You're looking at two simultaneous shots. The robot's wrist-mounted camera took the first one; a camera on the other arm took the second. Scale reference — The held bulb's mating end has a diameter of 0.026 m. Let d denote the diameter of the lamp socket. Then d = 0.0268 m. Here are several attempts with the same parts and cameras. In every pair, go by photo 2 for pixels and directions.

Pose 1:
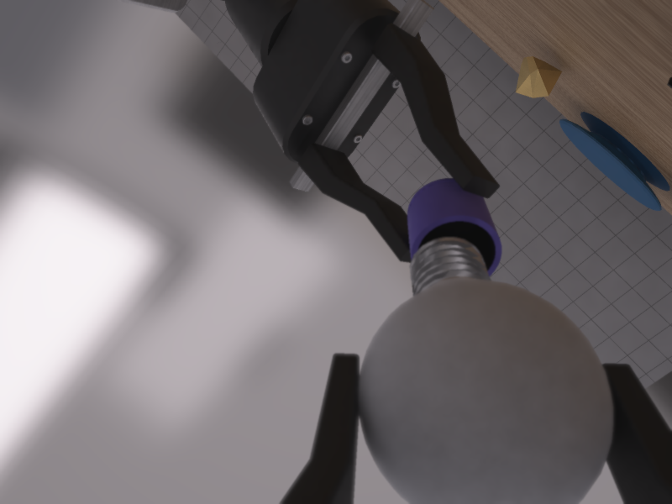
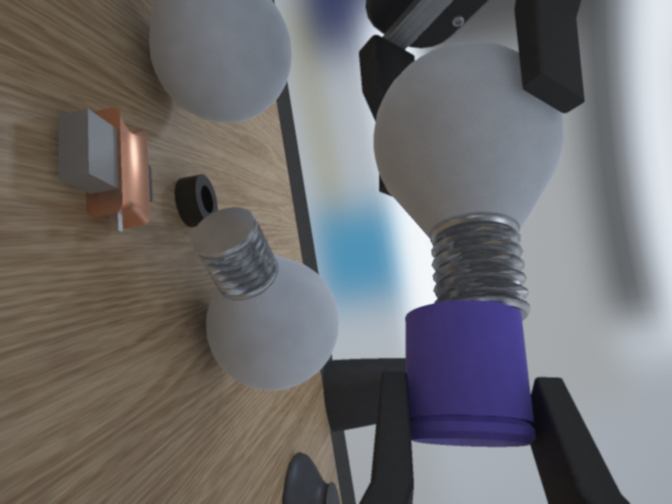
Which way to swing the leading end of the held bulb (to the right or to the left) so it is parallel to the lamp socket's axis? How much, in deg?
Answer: 1° left
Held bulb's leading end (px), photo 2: (482, 317)
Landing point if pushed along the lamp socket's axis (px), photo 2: (482, 319)
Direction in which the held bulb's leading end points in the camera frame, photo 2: [-0.03, 0.91, -0.42]

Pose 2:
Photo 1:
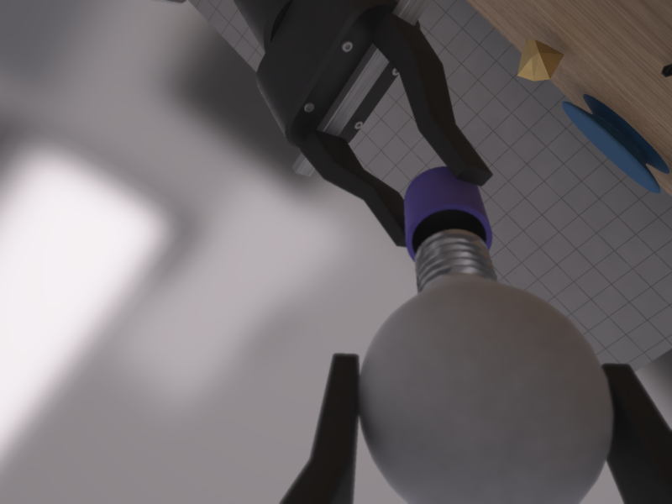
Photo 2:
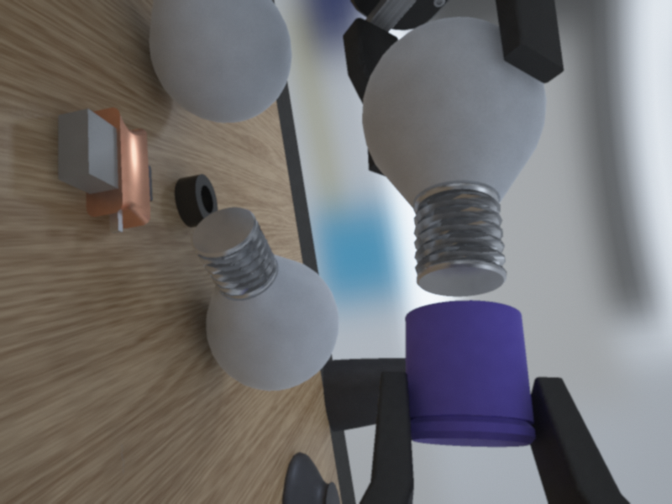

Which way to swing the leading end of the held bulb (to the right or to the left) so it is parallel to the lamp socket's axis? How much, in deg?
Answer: 0°

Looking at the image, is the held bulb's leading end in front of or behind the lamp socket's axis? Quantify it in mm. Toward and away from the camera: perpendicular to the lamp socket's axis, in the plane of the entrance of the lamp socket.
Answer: 0.3 mm behind
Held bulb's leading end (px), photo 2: (460, 283)
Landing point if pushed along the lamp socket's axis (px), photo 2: (462, 318)
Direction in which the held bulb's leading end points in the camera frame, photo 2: [-0.05, 0.91, -0.41]
